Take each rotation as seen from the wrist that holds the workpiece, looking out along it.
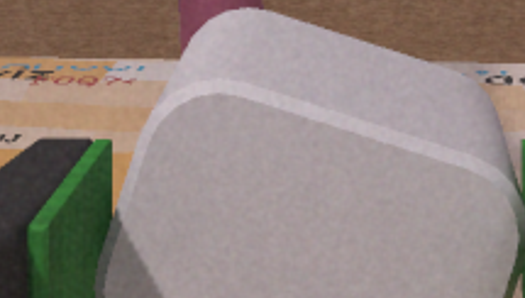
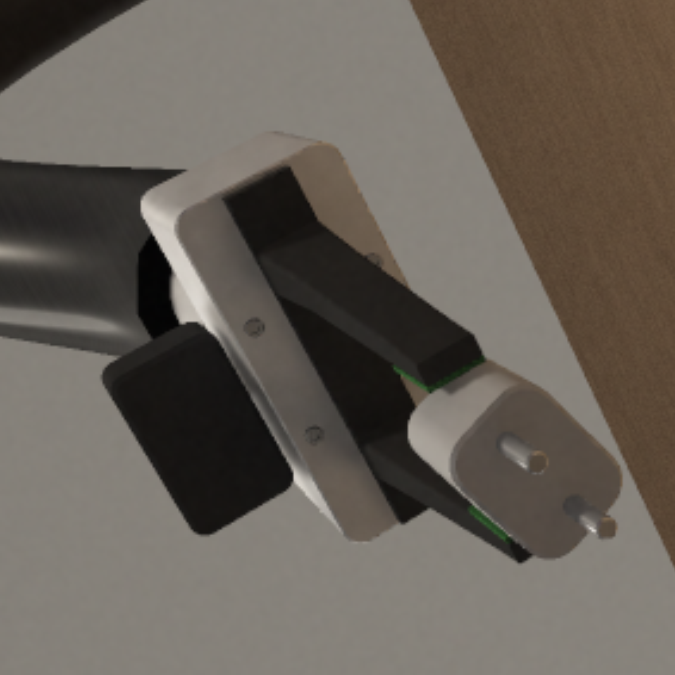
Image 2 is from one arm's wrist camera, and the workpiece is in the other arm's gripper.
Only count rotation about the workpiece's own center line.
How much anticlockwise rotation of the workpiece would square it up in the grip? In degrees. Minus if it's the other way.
18
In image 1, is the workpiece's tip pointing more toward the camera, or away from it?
Away
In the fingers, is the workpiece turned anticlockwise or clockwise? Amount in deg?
Clockwise, 18°
